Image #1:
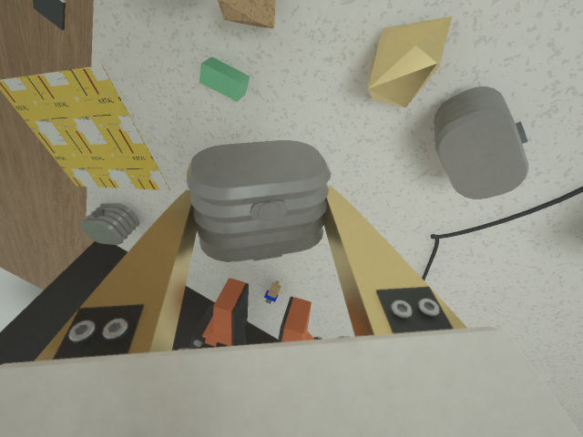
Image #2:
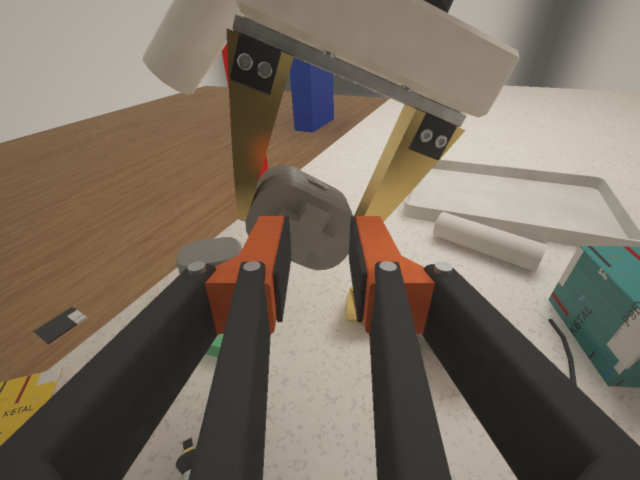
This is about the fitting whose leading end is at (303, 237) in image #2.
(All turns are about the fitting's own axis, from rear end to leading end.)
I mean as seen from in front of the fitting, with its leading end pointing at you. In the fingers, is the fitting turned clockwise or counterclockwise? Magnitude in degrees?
Clockwise, 9°
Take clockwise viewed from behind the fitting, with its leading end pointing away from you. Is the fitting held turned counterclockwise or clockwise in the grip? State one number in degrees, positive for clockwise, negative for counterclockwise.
-9
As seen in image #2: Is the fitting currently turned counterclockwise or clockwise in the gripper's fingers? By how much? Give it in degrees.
Clockwise, 9°
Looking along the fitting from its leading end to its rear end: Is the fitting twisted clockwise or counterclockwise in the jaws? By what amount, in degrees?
Clockwise, 9°
